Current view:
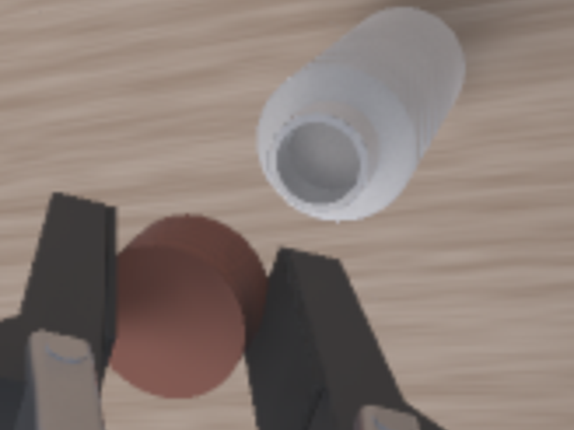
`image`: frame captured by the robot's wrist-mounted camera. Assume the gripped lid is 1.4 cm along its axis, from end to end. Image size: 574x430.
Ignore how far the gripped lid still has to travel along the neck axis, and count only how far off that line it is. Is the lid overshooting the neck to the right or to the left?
left
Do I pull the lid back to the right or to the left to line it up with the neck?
right
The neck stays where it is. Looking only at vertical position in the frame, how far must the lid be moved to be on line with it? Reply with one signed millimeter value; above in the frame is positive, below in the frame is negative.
+8.8 mm
